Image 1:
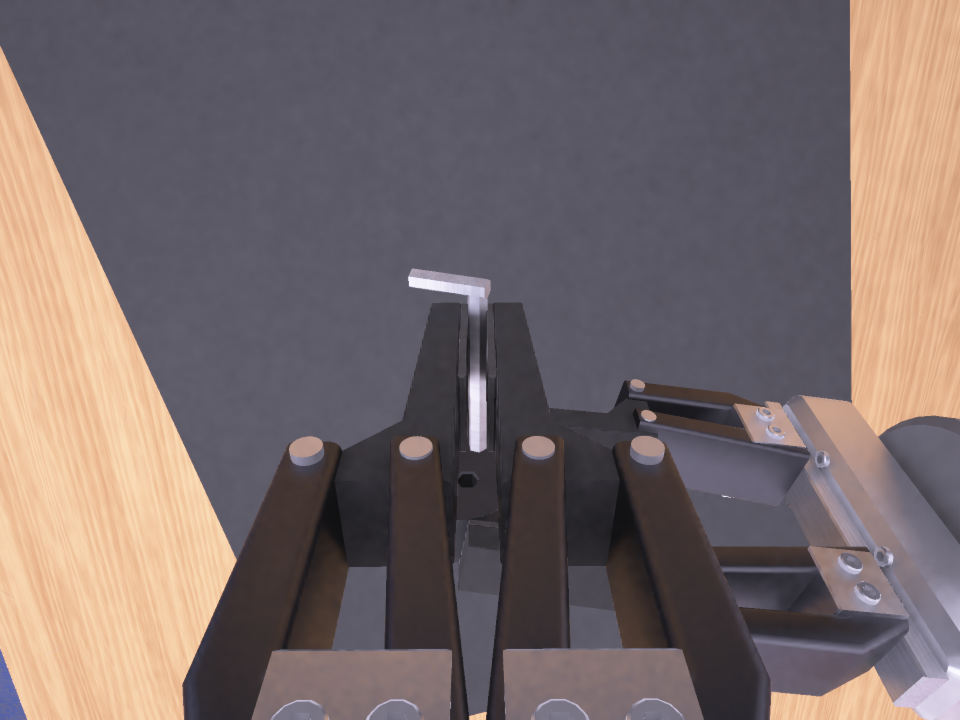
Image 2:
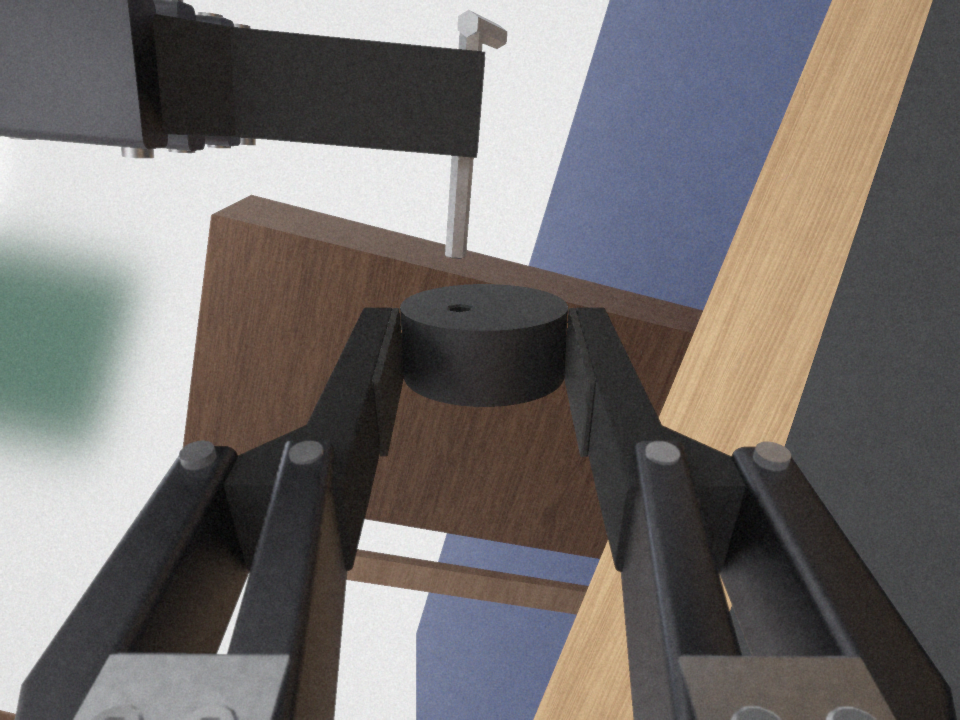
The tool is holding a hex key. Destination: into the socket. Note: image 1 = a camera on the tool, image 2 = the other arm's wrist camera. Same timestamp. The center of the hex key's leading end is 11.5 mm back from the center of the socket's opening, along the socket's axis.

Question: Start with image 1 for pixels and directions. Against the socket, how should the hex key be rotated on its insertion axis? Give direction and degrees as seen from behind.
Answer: Anticlockwise 20°

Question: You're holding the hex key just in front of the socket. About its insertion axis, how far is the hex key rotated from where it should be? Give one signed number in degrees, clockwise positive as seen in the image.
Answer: +20°

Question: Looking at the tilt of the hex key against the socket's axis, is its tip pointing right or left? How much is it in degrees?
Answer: 0°

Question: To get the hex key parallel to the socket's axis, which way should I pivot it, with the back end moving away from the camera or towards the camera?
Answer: Towards

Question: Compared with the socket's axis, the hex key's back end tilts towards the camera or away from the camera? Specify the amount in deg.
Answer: 5° away

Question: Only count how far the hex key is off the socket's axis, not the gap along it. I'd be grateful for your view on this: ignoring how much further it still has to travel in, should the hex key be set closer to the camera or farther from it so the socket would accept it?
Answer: farther
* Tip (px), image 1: [477, 447]
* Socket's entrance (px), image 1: [467, 479]
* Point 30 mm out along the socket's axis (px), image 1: [465, 385]
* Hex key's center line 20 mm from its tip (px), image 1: [477, 376]
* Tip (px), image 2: [455, 256]
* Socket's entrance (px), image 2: [459, 308]
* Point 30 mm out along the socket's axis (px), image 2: [457, 160]
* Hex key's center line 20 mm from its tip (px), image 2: [462, 153]
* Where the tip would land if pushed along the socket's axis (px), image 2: [456, 311]
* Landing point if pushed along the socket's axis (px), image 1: [477, 481]
